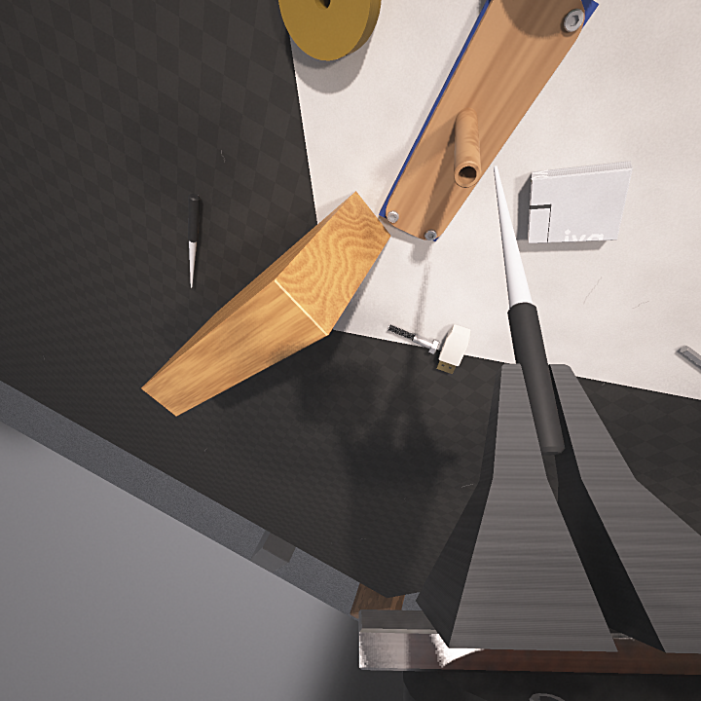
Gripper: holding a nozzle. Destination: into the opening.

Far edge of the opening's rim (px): (468, 183)
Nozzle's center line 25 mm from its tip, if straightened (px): (500, 206)
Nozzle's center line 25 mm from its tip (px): (506, 229)

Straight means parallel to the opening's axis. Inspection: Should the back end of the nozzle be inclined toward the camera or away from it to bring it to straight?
The back end should be inclined 20° toward the camera.

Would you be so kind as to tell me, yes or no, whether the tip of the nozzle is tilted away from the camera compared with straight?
No
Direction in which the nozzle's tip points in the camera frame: [0.01, -0.92, 0.39]

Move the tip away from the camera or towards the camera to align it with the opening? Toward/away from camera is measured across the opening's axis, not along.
Away

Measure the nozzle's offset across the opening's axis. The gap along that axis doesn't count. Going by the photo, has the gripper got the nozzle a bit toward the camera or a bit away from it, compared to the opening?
A bit toward the camera, 4.6 mm.

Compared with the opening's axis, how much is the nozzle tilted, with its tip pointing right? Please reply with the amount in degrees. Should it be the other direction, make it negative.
-4

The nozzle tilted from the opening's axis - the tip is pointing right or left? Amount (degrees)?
4 degrees left

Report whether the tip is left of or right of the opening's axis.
Right

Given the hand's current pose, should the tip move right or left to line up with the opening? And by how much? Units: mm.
8.9 mm left
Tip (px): (495, 167)
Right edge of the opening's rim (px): (476, 173)
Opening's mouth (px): (467, 175)
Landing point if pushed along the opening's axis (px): (493, 156)
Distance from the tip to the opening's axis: 10.0 mm
